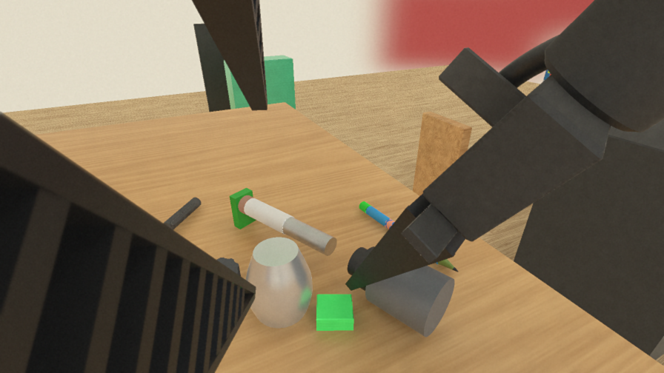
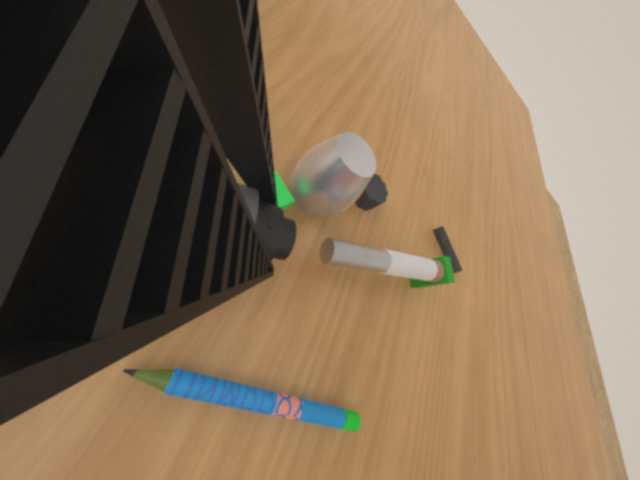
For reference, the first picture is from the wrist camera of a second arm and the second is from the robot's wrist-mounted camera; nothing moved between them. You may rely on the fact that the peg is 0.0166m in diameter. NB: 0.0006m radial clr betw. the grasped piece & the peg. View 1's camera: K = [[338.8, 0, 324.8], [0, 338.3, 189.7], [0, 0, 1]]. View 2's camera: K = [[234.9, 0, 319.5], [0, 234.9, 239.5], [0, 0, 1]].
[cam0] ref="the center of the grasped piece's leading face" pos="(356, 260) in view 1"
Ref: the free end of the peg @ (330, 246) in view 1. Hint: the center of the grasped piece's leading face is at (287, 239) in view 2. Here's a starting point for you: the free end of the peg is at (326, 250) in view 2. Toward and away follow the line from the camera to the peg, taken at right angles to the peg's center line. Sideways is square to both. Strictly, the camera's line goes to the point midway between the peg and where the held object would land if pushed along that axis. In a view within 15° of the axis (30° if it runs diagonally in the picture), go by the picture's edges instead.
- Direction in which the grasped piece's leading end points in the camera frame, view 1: [-0.74, -0.32, 0.59]
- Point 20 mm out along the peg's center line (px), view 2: (297, 245)
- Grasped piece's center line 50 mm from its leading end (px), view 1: (413, 292)
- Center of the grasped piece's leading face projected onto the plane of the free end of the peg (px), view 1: (329, 247)
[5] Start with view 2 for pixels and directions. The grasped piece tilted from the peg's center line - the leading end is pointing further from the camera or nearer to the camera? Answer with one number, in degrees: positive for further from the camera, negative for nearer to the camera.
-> -1
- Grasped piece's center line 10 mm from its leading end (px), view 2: (270, 235)
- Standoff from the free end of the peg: 26.9 mm
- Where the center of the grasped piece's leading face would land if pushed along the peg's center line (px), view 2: (327, 247)
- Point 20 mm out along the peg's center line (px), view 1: (350, 256)
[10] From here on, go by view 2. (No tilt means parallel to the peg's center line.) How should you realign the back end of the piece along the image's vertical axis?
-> Tilt it down
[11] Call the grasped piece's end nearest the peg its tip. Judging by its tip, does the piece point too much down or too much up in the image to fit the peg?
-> down
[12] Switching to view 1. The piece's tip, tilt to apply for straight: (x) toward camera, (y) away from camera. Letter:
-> x
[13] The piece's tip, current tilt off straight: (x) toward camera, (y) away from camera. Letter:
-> y
